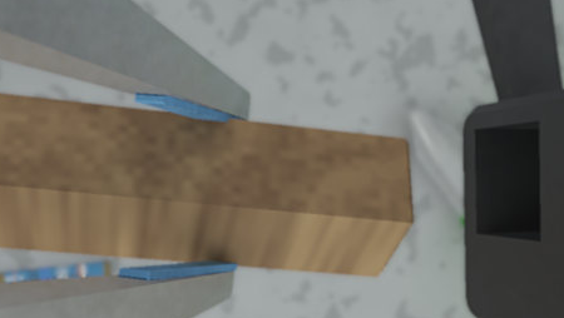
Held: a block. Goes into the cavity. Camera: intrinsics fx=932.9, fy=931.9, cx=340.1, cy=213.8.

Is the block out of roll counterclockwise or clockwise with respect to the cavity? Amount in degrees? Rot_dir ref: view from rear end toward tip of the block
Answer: 30° counterclockwise
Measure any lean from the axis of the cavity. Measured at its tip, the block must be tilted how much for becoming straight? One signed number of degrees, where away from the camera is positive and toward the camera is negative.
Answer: +4°
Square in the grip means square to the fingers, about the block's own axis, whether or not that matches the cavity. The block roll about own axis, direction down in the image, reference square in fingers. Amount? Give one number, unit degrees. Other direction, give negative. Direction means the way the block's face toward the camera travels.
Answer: -30
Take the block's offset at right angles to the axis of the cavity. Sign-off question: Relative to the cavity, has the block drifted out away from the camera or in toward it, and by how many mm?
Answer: Out away from the camera, 14.9 mm
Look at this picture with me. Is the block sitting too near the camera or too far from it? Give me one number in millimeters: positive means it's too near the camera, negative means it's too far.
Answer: -14.9 mm
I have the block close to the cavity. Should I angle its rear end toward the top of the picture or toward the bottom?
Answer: Bottom
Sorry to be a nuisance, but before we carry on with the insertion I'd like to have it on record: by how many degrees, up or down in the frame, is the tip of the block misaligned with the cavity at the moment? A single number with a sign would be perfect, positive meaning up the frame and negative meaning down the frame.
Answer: -7°
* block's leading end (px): (395, 210)
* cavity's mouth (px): (505, 181)
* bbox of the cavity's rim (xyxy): [474, 120, 541, 241]
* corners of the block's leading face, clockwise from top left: (409, 144), (414, 221), (381, 272), (378, 200)
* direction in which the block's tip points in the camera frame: [0.97, 0.09, 0.21]
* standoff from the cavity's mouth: 11.0 mm
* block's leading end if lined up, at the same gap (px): (431, 183)
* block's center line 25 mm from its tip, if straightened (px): (230, 215)
